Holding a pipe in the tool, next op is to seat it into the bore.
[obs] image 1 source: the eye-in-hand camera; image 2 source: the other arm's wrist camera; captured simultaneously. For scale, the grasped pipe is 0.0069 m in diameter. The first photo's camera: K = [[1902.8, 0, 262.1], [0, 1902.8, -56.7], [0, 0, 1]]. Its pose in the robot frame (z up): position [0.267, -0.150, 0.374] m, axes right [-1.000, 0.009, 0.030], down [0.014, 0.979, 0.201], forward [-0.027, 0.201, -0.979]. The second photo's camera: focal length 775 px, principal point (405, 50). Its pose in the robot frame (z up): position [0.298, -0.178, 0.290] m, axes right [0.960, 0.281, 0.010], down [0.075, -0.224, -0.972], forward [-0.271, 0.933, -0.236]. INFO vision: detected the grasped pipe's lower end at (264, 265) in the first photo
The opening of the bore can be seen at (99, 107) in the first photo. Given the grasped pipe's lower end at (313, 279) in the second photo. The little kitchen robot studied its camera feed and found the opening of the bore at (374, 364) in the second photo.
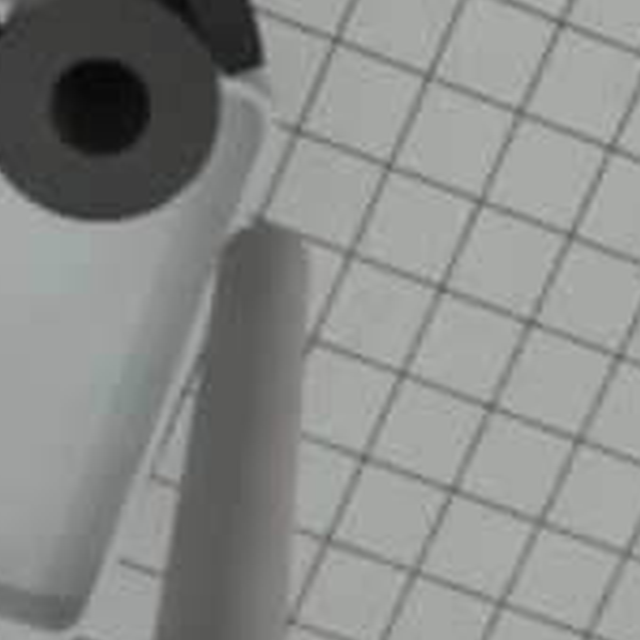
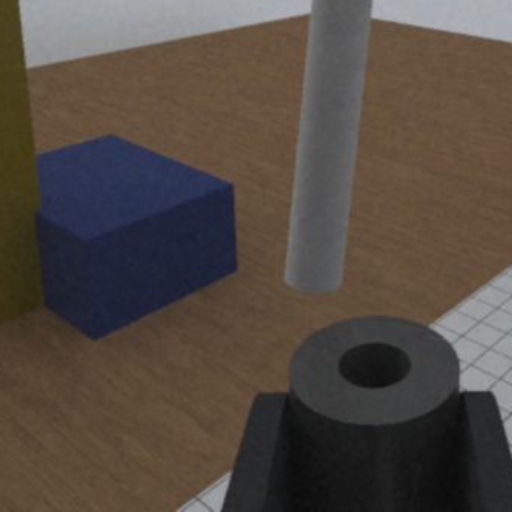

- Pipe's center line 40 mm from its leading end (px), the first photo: (224, 601)
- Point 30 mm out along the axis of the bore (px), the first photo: (71, 254)
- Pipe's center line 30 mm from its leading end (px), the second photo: (338, 38)
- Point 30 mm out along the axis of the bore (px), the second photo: (374, 87)
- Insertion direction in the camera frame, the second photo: [-0.01, 0.97, 0.24]
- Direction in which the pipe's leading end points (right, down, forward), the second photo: [-0.12, 0.98, 0.17]
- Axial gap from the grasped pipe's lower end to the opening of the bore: 1.0 mm
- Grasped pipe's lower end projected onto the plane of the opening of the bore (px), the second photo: (313, 287)
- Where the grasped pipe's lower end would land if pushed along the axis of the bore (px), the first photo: (264, 260)
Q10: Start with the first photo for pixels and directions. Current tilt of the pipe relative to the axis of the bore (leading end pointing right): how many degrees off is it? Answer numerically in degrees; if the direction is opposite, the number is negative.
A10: 5
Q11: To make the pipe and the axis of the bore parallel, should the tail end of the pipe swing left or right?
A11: Right
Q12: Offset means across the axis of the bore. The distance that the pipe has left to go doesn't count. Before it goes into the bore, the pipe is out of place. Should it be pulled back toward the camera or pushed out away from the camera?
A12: Pulled back
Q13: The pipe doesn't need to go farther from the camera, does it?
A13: No, it doesn't.
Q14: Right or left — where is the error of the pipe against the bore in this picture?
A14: Right
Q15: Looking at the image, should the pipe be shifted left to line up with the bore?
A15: Yes
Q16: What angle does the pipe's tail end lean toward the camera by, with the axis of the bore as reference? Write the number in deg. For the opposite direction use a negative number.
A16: -6
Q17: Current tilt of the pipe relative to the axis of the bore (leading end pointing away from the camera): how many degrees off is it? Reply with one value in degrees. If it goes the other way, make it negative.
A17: -6
